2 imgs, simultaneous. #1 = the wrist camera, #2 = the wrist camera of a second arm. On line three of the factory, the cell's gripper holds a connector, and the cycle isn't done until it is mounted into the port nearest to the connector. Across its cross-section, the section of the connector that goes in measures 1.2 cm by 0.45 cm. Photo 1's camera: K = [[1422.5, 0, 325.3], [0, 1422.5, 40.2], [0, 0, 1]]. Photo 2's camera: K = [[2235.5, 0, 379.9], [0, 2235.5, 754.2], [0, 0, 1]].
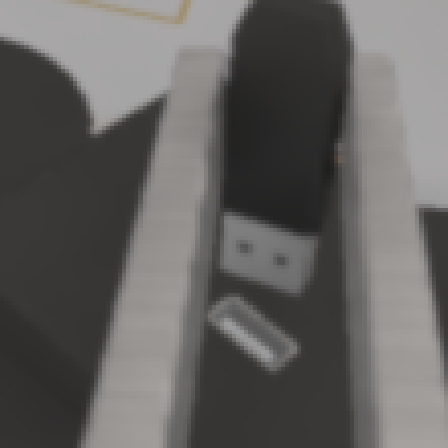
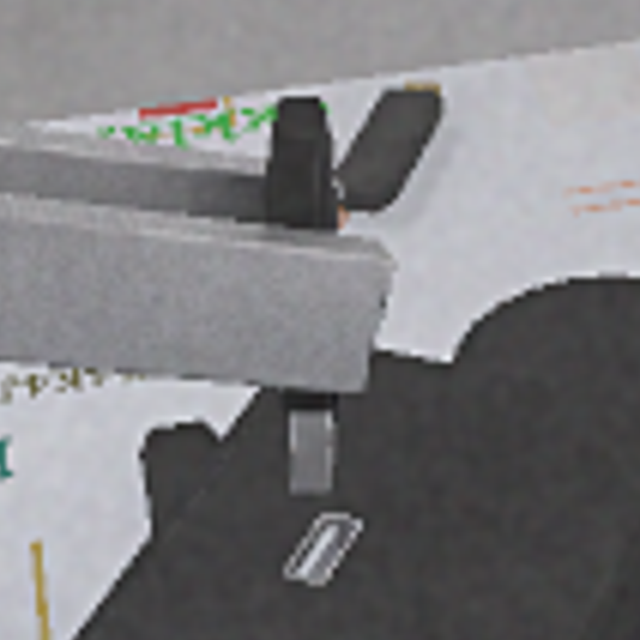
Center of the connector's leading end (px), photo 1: (265, 272)
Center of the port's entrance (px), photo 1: (252, 332)
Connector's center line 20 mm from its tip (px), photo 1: (278, 165)
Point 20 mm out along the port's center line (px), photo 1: (272, 239)
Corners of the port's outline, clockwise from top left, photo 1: (210, 315), (232, 298), (295, 348), (272, 367)
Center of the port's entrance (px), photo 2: (323, 547)
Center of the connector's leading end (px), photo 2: (315, 466)
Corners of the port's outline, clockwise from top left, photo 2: (325, 514), (359, 522), (321, 582), (286, 573)
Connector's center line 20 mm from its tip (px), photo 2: (308, 325)
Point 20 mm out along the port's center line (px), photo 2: (311, 422)
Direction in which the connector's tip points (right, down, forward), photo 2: [0.03, 0.75, 0.66]
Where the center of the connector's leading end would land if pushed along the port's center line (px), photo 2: (323, 547)
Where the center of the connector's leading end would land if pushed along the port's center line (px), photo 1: (252, 332)
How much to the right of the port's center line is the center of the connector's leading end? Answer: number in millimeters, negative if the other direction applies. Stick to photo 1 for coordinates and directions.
0.0
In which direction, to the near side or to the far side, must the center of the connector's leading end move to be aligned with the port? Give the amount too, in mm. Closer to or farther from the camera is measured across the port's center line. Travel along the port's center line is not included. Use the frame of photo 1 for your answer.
0.0 mm
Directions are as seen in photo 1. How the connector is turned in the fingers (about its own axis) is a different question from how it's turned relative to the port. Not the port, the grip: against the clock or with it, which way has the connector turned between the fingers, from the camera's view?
with
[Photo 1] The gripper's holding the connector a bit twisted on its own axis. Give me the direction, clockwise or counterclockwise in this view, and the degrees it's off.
Clockwise, 20°
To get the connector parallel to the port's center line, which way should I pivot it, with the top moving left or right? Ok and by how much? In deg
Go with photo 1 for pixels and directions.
Right, 4°
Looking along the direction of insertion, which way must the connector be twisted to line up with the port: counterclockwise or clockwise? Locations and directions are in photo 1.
clockwise
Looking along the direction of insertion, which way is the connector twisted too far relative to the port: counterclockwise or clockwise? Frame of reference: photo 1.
counterclockwise
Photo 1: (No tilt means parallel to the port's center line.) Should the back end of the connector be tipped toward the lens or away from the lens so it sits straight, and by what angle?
Toward the lens, 2°
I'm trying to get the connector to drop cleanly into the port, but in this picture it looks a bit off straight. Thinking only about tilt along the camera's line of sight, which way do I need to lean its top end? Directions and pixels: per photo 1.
Toward the camera
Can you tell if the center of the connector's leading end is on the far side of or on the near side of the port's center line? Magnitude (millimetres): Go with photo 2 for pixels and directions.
0.0 mm
